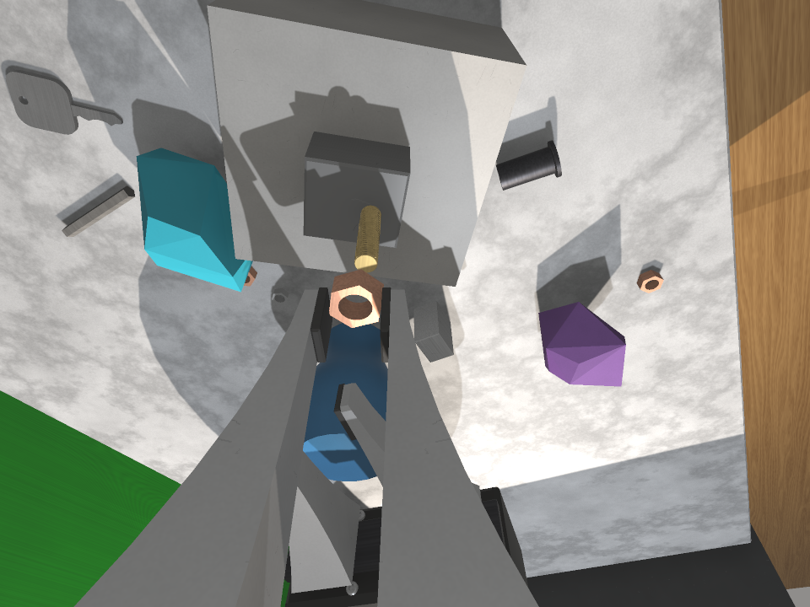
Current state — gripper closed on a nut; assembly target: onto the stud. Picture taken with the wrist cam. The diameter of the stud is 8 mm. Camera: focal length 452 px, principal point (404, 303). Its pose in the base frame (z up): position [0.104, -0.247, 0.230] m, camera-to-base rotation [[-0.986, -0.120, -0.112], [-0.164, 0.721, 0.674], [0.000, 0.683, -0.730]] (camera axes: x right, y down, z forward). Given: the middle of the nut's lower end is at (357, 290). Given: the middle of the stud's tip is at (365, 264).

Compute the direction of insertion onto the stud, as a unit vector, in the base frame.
[0.00, 0.00, -1.00]

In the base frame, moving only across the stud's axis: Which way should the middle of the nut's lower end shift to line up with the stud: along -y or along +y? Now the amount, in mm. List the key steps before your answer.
Move right ≈ 1.6 mm, along [-1.00, -0.02, 0.00]
Move farther from the camera ≈ 14.0 mm, along [-0.02, 1.00, 0.00]
y: 1.6 × -0.02 + 14.0 × 1.0 = 14.0 mm
=> +y, 14.0 mm

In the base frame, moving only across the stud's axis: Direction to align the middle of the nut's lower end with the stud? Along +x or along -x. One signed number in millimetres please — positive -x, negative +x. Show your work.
Move right ≈ 1.6 mm, along [-1.00, -0.02, 0.00]
Move farther from the camera ≈ 14.0 mm, along [-0.02, 1.00, 0.00]
x: 1.6 × -1.0 + 14.0 × -0.02 = -1.9 mm
=> +1.9

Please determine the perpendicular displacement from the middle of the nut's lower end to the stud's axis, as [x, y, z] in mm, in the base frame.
[-1.8, 14.0, 0.0]

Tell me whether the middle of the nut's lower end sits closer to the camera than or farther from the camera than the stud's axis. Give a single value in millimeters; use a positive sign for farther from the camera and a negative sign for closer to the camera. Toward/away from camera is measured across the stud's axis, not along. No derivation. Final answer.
-14.0

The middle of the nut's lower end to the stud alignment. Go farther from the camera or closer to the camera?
farther

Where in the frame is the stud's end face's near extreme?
(366, 255)

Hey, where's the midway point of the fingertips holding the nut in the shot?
(356, 303)

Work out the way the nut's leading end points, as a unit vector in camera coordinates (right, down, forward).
[0.00, -0.66, 0.75]

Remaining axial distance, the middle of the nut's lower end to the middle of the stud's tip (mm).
29.2 mm

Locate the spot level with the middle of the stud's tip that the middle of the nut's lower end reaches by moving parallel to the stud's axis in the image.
(364, 228)
